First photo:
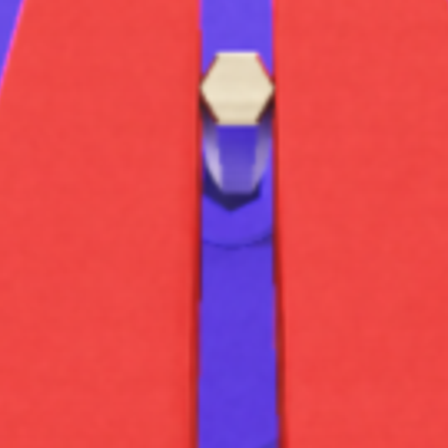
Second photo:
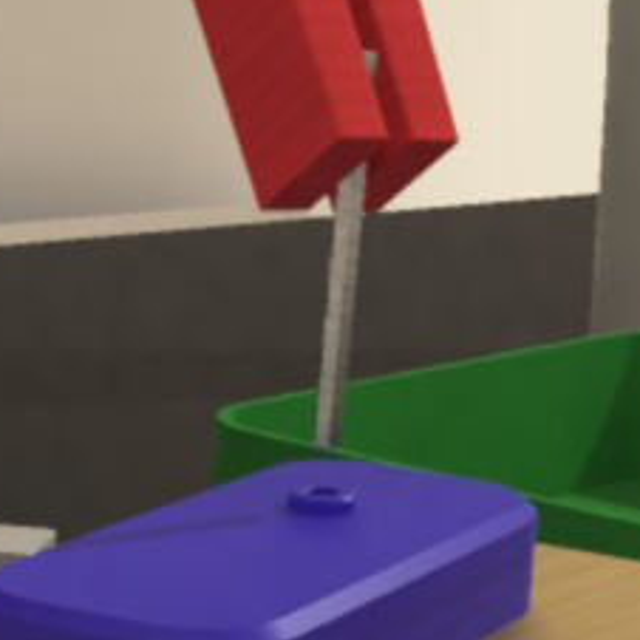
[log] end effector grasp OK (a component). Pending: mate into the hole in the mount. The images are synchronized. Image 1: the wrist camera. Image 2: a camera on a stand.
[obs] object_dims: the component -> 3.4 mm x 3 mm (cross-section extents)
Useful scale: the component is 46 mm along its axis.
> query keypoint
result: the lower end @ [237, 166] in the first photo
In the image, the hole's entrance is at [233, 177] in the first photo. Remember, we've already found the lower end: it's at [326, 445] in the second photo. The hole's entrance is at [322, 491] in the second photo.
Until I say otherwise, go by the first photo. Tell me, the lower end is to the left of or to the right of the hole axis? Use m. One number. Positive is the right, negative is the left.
0.0000

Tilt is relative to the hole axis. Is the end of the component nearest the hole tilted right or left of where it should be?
right

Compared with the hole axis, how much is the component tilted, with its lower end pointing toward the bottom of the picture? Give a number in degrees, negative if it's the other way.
-1

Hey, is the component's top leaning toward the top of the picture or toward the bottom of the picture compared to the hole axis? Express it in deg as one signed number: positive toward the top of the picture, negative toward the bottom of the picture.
-1

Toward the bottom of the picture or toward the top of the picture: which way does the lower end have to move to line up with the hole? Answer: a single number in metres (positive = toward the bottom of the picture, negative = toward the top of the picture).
0.0002
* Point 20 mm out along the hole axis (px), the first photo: [249, 144]
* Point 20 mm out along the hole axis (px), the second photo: [334, 320]
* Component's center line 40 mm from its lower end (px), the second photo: [358, 103]
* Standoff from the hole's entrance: 0.0054 m
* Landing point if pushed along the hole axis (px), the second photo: [323, 491]
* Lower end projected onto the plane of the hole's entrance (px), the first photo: [233, 174]

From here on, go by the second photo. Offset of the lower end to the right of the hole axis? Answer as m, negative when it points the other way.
0.0001

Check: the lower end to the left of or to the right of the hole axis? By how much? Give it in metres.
Right, 0.0001 m

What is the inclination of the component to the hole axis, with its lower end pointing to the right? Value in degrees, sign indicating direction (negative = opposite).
-1

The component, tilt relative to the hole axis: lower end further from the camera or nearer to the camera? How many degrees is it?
Nearer, 2 degrees

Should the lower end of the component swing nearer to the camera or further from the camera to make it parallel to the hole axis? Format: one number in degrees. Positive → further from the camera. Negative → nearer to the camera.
2
